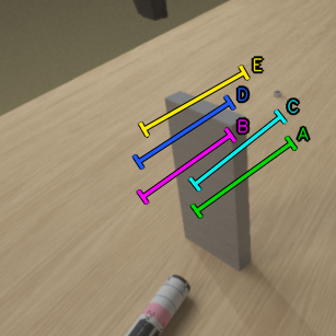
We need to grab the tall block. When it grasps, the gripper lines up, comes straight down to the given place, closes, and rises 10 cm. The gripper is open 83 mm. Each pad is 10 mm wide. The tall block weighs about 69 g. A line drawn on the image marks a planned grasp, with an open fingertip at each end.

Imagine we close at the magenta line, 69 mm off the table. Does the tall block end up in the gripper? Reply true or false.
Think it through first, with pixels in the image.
Open fingertips: (142, 196) and (230, 135)
Way in: clear.
The fingers overlap it by 47 mm from their tips.
Width at the pads: 12 mm
Once gripped, the pads press on it head-on.
Weight: about 69 g
Center of mass: (211, 185), 17 mm horizontally from the middle of where it's gripped
The pads can hold that.
Answer: true
